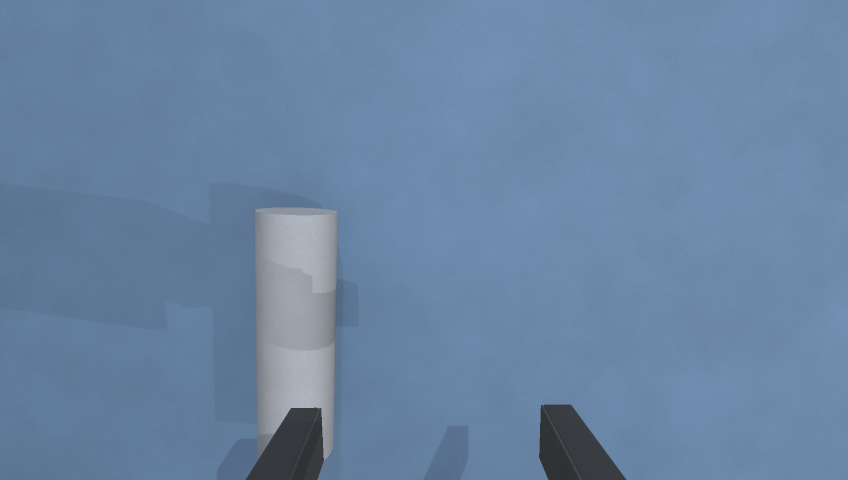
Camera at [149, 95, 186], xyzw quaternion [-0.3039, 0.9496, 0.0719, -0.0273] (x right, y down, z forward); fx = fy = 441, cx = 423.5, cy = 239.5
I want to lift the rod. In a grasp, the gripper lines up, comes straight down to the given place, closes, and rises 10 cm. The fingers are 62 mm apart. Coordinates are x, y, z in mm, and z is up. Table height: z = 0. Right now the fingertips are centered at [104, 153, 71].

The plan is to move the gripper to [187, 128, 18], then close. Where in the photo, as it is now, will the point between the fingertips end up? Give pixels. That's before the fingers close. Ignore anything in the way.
[288, 183]

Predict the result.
The fingers miss it, and close on air.

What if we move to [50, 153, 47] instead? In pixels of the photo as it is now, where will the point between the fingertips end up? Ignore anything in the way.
[552, 473]

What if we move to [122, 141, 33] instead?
[407, 321]
